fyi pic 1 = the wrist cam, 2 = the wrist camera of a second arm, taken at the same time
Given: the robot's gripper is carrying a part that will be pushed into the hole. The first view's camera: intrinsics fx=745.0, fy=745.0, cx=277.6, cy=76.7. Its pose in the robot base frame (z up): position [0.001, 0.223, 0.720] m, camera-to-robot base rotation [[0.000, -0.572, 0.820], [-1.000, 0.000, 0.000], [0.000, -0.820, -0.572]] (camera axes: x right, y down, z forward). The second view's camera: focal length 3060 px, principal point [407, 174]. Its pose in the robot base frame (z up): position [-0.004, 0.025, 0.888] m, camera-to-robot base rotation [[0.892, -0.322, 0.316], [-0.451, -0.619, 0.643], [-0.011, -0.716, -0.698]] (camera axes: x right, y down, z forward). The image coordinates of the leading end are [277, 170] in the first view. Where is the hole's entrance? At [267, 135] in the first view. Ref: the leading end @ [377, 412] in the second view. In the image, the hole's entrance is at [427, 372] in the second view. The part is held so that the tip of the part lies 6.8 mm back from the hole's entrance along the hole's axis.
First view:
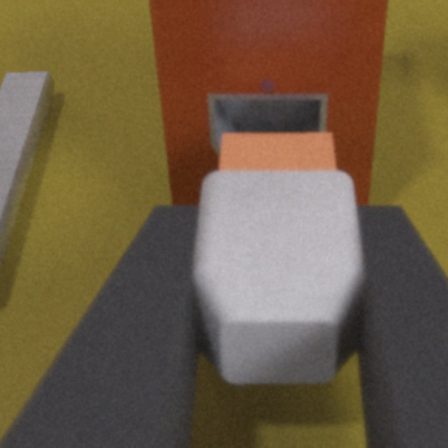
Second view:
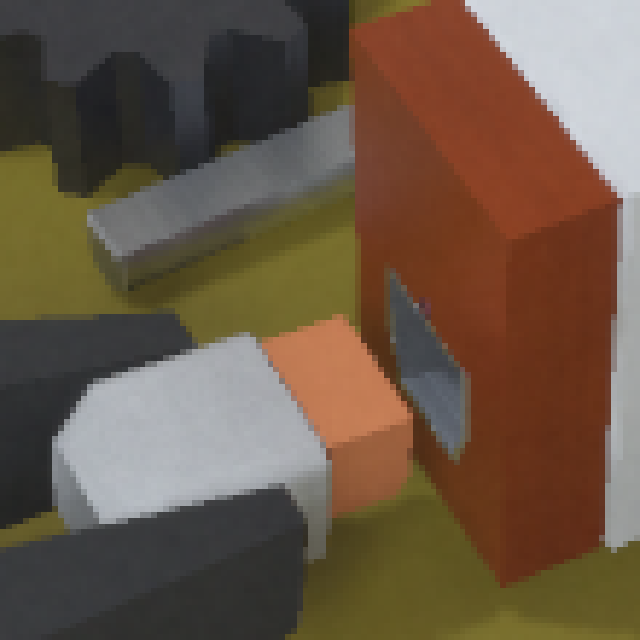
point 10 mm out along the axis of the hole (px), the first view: [267, 177]
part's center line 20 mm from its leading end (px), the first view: [278, 262]
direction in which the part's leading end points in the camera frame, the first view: [-0.01, -0.52, 0.86]
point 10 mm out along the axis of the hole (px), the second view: [344, 404]
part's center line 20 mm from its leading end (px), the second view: [207, 470]
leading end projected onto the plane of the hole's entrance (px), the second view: [433, 390]
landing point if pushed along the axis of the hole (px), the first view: [277, 142]
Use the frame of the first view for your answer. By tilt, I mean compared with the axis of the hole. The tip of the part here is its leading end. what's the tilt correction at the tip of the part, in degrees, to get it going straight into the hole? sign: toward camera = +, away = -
+3.8°
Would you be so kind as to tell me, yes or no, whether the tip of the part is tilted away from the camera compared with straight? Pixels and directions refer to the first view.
Yes
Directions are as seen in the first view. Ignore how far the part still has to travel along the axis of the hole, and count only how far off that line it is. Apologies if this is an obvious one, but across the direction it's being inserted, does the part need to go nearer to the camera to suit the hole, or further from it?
nearer
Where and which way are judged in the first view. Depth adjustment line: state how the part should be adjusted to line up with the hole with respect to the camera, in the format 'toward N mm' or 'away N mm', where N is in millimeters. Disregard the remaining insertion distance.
toward 1.4 mm
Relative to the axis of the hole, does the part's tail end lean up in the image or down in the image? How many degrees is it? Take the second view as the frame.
2.1° up
